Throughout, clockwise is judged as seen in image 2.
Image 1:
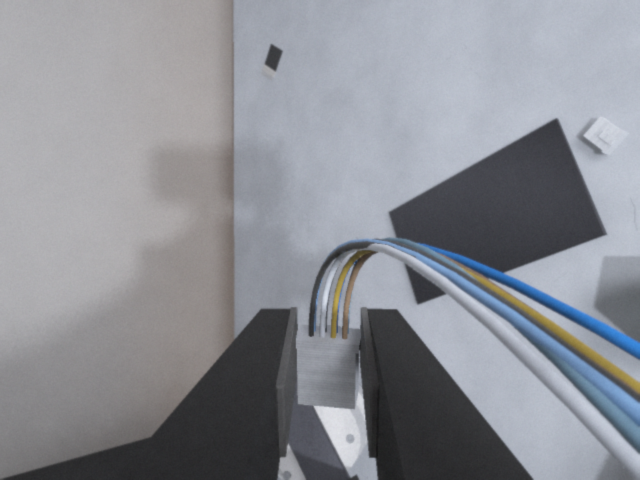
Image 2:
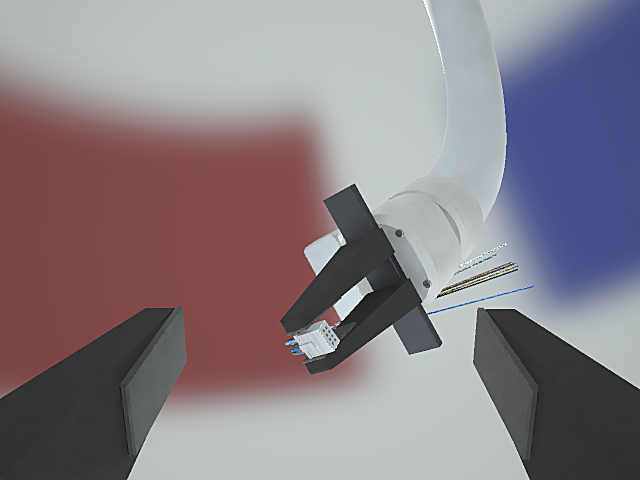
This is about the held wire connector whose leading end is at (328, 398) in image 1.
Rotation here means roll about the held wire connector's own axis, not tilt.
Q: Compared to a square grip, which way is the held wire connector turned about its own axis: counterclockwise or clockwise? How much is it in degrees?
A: 9.0° counterclockwise

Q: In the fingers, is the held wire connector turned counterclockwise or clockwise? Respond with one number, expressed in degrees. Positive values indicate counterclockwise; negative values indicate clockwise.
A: 9.0

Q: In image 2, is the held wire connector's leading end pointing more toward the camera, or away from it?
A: toward
